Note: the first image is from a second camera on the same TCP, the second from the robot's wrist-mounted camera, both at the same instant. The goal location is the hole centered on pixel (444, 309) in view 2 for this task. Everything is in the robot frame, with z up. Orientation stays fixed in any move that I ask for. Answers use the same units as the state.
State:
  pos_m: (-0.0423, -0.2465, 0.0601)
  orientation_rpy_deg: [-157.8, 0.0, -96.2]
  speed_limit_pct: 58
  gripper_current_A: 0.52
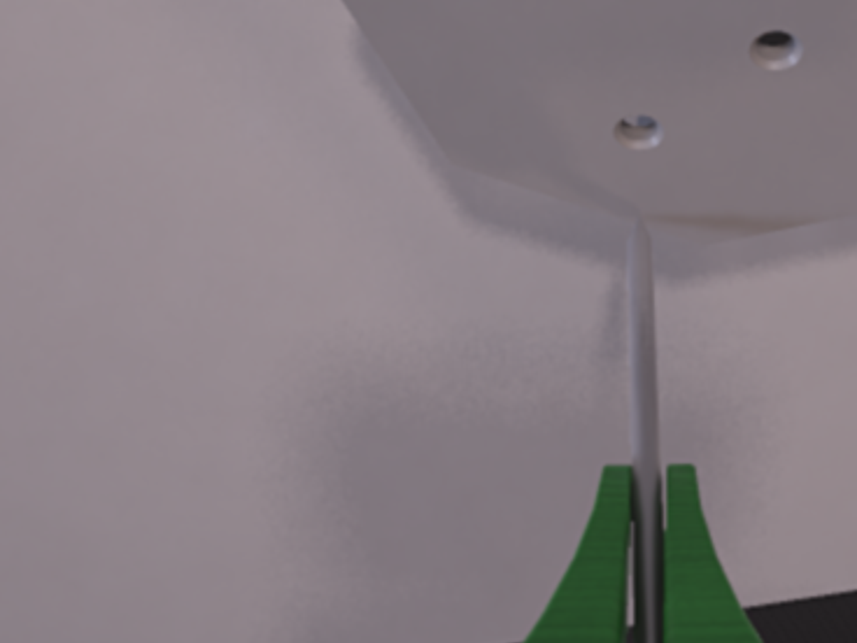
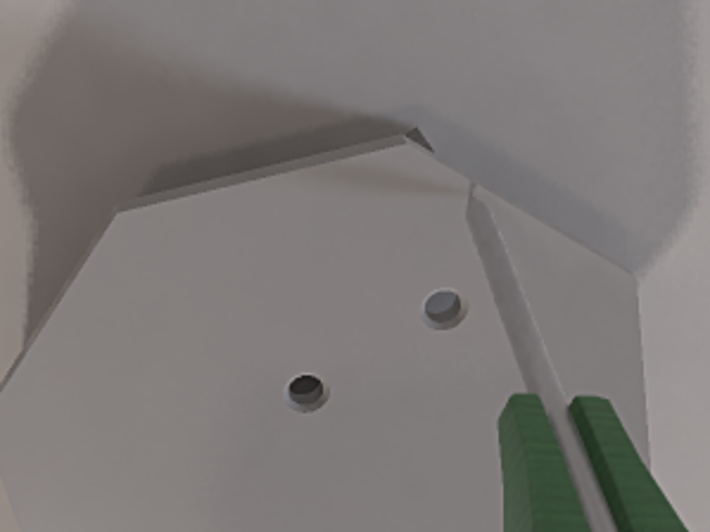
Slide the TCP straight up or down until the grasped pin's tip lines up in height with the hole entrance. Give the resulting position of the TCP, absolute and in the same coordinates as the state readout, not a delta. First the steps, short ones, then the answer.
Now at (-0.0423, -0.2465, 0.0601)
Move by (0.0000, 0.0000, -0.0002)
x: -0.0423 + 0.0000 = -0.0423
y: -0.2465 + 0.0000 = -0.2465
z: 0.0601 - 0.0002 = 0.0599
Final answer: (-0.0423, -0.2465, 0.0599)
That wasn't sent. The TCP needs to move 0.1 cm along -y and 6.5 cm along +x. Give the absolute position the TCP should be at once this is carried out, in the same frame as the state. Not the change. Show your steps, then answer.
Now at (-0.0423, -0.2465, 0.0601)
Move by (0.0650, -0.0010, 0.0000)
x: -0.0423 + 0.0650 = 0.0227
y: -0.2465 - 0.0010 = -0.2475
z: 0.0601 + 0.0000 = 0.0601
Final answer: (0.0227, -0.2475, 0.0601)
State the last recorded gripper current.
0.52 A
